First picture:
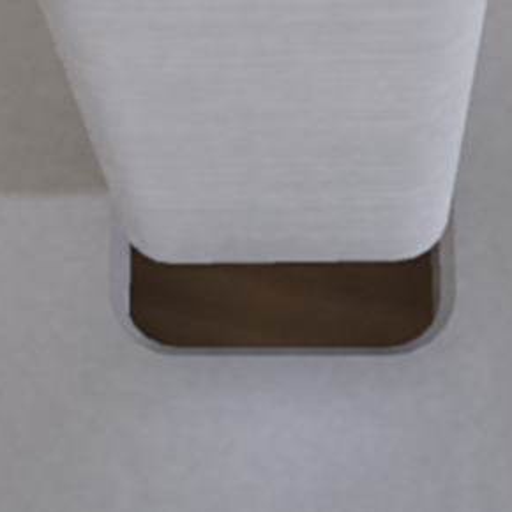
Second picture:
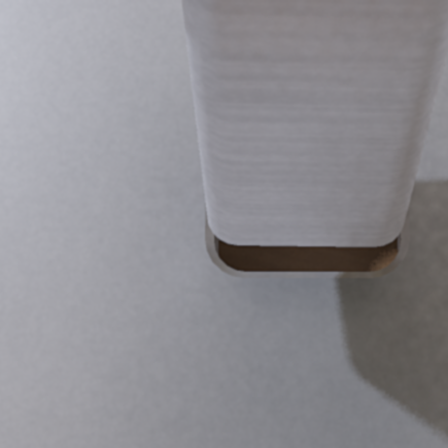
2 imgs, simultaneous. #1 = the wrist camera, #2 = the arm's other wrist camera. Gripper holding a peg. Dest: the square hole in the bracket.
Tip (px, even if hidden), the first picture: (284, 110)
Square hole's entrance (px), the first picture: (282, 195)
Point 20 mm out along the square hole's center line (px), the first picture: (287, 46)
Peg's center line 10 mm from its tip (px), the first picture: (279, 52)
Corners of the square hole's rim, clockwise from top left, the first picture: (127, 54), (435, 54), (443, 342), (122, 342)
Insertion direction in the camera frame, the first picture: [0.00, 0.29, 0.96]
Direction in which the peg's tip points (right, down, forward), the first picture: [0.04, 0.16, 0.99]
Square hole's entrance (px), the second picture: (307, 179)
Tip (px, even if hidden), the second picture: (306, 161)
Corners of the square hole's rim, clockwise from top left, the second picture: (216, 91), (399, 91), (401, 270), (212, 270)
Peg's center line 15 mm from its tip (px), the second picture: (310, 89)
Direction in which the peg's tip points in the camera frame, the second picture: [-0.04, 0.35, 0.93]
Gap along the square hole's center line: 0.0099 m
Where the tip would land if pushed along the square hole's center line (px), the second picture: (307, 189)
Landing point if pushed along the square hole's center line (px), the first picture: (282, 179)
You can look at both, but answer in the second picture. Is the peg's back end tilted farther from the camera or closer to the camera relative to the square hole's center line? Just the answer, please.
Farther
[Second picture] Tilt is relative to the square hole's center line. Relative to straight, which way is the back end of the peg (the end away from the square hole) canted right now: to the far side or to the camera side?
Far side
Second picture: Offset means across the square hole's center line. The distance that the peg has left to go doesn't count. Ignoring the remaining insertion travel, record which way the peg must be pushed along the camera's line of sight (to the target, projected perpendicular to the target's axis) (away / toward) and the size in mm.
Away, 1.1 mm
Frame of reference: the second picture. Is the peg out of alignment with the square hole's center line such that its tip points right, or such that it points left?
Left
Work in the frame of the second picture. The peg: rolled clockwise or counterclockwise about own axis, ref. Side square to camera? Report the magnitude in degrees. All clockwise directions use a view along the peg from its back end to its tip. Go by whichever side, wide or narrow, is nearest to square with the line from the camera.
3° counterclockwise
